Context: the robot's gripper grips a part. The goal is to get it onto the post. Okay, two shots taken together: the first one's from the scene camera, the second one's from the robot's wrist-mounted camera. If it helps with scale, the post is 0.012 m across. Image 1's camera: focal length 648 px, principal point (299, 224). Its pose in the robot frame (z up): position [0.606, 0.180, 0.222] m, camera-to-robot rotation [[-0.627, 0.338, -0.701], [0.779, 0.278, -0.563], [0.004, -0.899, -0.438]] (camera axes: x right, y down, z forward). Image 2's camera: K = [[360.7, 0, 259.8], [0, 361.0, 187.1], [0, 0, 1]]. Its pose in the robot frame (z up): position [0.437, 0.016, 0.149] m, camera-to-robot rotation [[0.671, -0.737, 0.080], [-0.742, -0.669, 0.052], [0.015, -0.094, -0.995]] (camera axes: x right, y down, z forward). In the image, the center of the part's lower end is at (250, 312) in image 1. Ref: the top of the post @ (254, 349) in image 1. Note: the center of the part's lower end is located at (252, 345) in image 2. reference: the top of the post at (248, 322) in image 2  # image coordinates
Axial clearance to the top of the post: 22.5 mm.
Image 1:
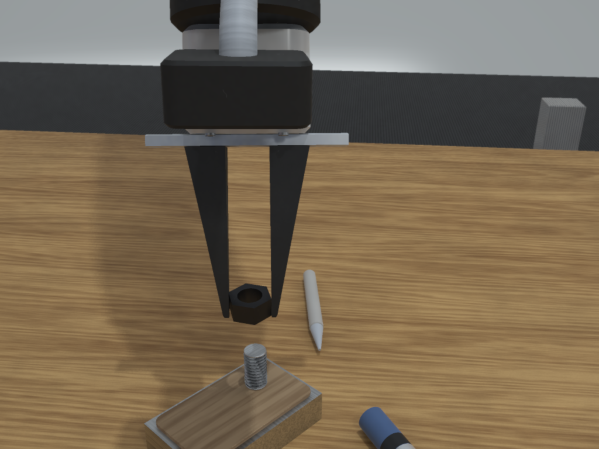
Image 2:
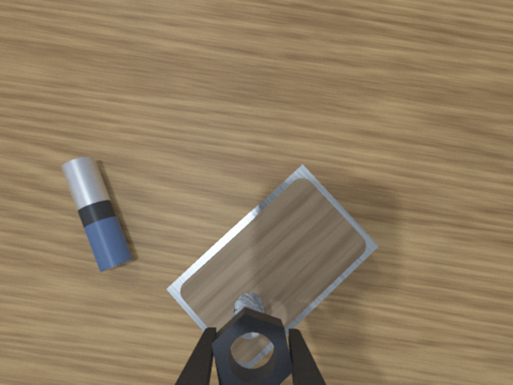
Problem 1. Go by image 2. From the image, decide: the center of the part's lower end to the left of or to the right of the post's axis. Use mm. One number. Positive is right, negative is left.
1.6
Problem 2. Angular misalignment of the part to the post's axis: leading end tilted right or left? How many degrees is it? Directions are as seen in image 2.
left, 1°
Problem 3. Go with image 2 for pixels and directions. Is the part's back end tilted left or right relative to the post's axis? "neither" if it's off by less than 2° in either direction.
neither
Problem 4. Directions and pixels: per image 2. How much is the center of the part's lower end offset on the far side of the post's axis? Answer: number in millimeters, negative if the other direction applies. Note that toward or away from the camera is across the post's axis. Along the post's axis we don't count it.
0.5
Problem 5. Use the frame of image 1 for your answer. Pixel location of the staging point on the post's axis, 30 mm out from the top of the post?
(253, 300)
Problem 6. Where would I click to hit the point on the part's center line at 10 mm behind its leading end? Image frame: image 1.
(249, 295)
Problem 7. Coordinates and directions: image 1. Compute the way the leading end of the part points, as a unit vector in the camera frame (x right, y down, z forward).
[0.01, 0.88, 0.48]
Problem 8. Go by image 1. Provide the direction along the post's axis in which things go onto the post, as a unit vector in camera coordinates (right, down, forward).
[0.00, 0.90, 0.44]
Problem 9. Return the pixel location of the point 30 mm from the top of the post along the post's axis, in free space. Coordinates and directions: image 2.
(246, 353)
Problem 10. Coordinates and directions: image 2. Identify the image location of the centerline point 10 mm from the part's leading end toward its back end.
(252, 357)
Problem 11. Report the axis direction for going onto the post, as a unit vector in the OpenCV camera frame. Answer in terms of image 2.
[-0.01, 0.09, 1.00]
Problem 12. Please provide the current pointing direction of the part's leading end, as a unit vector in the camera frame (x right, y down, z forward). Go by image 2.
[-0.03, 0.14, 0.99]
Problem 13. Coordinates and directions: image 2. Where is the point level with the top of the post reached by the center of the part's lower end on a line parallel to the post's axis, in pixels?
(252, 323)
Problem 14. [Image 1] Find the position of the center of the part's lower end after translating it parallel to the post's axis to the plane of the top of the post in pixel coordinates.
(251, 349)
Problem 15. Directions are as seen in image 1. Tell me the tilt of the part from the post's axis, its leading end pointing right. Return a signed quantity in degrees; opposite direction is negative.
1
